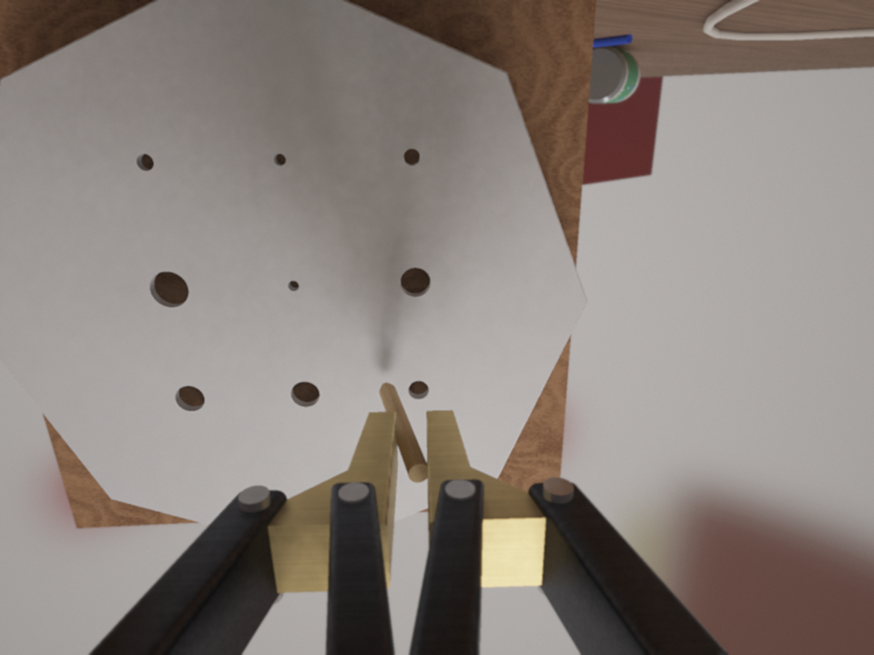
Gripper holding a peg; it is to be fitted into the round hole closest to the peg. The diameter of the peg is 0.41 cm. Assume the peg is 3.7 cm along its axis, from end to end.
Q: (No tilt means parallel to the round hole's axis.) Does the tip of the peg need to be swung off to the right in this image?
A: Yes.

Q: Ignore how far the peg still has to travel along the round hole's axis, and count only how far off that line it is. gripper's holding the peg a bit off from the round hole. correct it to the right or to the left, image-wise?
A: to the right

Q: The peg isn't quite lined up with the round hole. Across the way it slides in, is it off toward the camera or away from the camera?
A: toward

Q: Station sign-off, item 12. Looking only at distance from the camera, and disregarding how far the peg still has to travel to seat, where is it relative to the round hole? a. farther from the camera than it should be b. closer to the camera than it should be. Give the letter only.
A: b

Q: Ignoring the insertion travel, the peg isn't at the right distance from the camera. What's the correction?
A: Move it farther from the camera.
